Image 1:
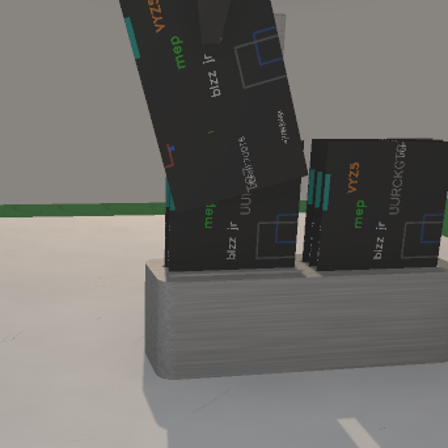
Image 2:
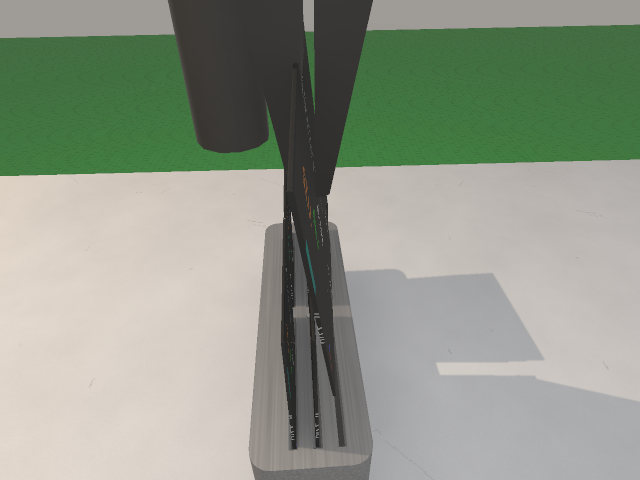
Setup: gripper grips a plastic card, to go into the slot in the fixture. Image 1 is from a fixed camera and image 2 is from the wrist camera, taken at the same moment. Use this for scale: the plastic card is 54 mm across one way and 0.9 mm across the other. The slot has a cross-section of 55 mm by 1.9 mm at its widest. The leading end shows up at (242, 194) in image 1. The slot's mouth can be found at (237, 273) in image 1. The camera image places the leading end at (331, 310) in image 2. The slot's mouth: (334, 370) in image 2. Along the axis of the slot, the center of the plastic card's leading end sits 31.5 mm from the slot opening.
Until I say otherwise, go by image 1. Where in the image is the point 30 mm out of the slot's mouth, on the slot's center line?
(241, 198)
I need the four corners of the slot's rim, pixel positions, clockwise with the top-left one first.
(171, 275), (300, 270), (302, 271), (172, 276)
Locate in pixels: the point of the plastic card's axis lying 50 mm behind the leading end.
(211, 64)
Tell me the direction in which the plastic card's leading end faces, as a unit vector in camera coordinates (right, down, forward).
[0.27, 0.93, 0.26]
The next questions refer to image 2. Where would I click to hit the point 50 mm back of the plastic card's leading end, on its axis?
(316, 212)
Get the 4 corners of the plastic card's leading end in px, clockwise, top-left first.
(328, 247), (330, 247), (335, 391), (332, 391)
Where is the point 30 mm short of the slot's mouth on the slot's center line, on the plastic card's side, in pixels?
(334, 315)
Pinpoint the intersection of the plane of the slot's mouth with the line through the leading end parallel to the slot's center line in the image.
(331, 368)
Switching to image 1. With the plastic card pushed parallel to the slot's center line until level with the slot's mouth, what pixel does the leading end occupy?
(238, 272)
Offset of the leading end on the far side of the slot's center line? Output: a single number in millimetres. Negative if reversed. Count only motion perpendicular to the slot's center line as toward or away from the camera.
1
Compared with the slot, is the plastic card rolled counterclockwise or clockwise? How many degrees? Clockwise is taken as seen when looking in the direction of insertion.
clockwise, 4°
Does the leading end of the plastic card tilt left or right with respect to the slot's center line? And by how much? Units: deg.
right, 17°
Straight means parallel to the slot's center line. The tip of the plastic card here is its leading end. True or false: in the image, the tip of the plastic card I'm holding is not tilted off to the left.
True
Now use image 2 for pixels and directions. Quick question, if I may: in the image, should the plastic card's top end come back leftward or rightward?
It should come back 4° rightward.
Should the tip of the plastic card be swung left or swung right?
It should be swung left.
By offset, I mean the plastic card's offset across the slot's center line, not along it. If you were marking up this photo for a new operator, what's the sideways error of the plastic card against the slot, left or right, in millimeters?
Left, 1 mm
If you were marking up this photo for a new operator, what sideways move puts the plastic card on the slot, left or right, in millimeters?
Right, 1 mm
